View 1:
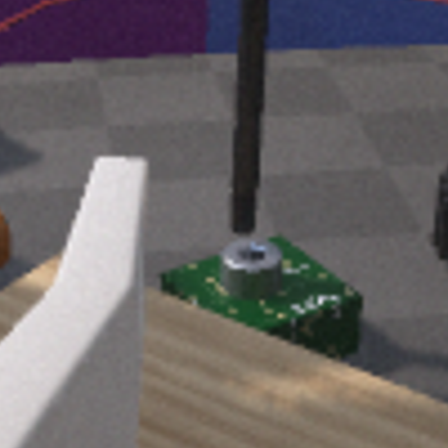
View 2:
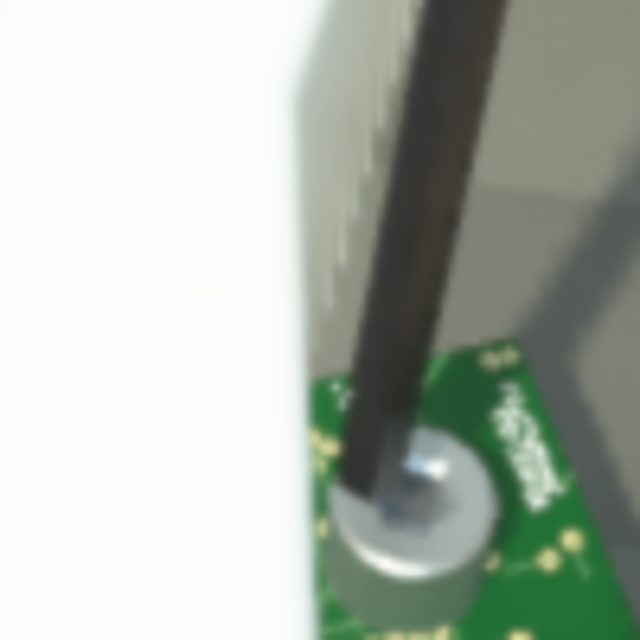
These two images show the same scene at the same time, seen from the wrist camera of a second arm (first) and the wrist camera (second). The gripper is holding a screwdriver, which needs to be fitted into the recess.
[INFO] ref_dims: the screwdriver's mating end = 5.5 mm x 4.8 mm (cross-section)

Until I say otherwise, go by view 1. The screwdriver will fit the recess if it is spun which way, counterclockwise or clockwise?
counterclockwise
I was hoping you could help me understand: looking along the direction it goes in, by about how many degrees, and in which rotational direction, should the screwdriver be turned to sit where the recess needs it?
15° counterclockwise
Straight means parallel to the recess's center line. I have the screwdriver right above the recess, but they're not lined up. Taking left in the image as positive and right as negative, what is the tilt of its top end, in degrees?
-2°
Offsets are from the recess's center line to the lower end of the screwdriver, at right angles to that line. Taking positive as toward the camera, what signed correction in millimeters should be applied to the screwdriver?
+3.3 mm
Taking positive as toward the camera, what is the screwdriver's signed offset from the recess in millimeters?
-3.3 mm
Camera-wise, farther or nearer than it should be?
Farther
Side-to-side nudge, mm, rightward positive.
2.1 mm
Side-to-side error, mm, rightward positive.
-2.1 mm
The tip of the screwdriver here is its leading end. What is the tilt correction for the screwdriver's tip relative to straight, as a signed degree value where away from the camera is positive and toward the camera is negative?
-2°
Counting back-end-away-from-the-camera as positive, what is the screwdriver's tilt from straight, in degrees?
-2 degrees
